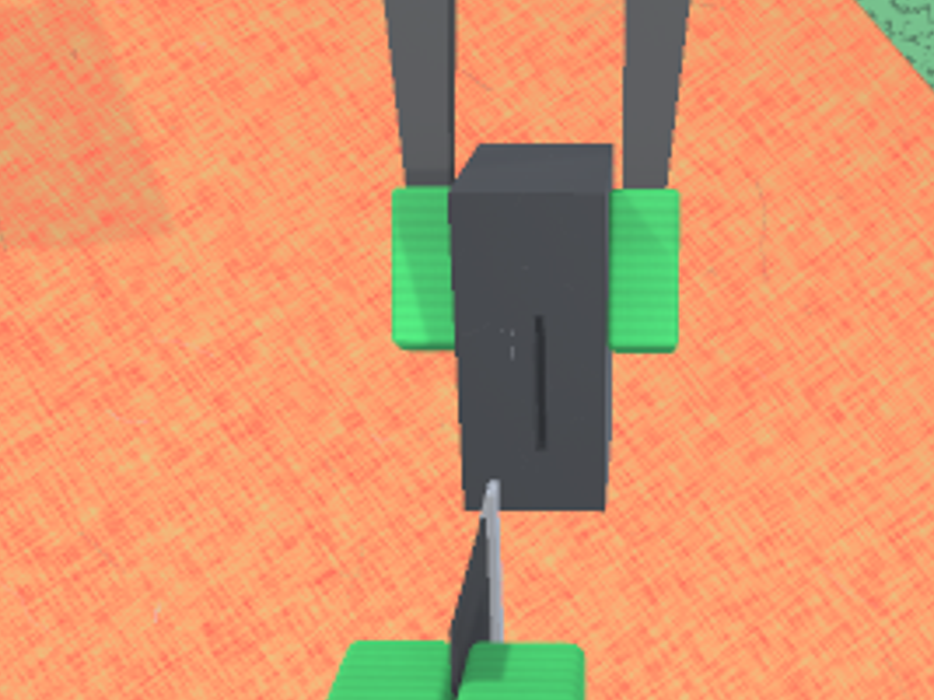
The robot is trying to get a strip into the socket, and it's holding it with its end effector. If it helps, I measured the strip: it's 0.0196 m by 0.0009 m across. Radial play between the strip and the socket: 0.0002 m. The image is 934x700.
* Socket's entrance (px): [539, 385]
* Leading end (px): [497, 567]
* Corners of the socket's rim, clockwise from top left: [533, 316], [542, 316], [545, 450], [536, 450]
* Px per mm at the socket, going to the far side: 6.7
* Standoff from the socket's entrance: 64.6 mm
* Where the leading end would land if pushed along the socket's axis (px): [539, 384]
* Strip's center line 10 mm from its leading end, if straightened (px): [487, 607]
